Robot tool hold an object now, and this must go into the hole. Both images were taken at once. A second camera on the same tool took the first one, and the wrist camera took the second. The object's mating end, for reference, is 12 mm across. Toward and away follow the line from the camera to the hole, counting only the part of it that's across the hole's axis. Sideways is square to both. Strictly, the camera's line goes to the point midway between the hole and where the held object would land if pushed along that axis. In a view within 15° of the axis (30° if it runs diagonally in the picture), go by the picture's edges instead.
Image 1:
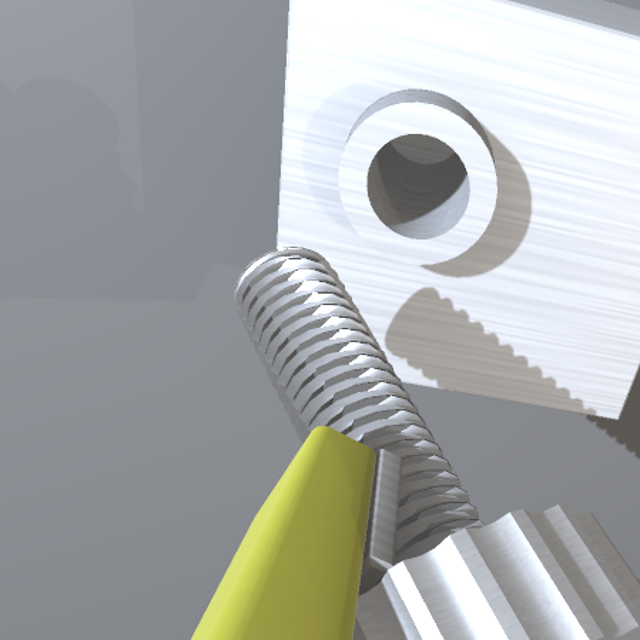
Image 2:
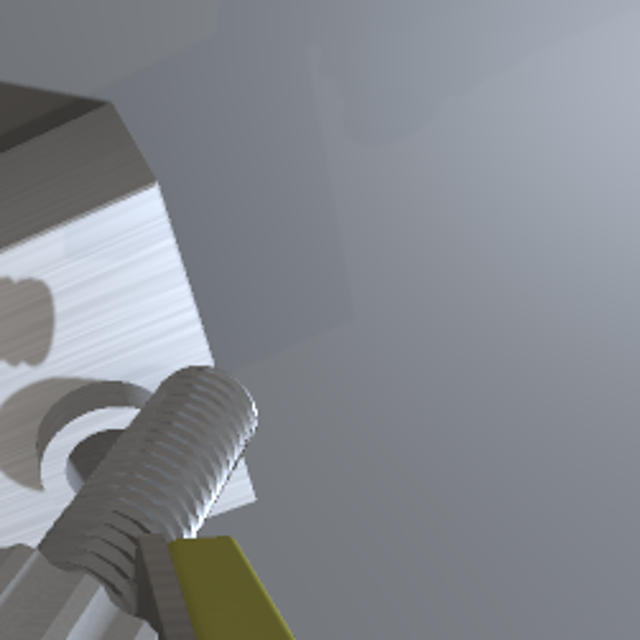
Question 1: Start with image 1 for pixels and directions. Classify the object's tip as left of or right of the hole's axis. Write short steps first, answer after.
Tip at [284, 288], hole at [418, 188]
Gap along the axis ≈ 10.4 mm
Pushed straight in, it lands at [298, 252]
Its miss has a component of 100.2 px left
Scale that way ≈ 8.58 px/mm
Offset = 100.2 / 8.58 = 11.7 mm
Final answer: Left
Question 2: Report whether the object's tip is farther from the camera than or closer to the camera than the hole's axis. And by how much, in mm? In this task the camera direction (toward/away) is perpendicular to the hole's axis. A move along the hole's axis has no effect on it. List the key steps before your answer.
Image 1: tip at [284, 288], hole at [418, 188]
Image 2: tip at [206, 410], hole at [111, 467]
Let g be the gap along the axis, d the offset away from image 1's camera, and s the offset to the right in image 1
s ≈ -11.7 mm
In image 1 it looks 12.6 mm out along the axis: 0.31 g + 0.93 d + 0.19 s = 12.6
In image 2 it looks -3.5 mm out along the axis: 0.61 g - 0.8 d - 0.01 s = -3.5
Solving: g = 10.4 mm, d = 12.5 mm
Final answer: Farther, 12.5 mm
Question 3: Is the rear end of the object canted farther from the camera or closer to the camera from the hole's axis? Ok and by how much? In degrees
Farther, 9°
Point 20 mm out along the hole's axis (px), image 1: [412, 254]
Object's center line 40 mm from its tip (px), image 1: [439, 571]
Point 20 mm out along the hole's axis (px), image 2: [138, 569]
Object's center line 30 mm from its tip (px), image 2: [98, 572]
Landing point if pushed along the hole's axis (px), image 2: [186, 364]
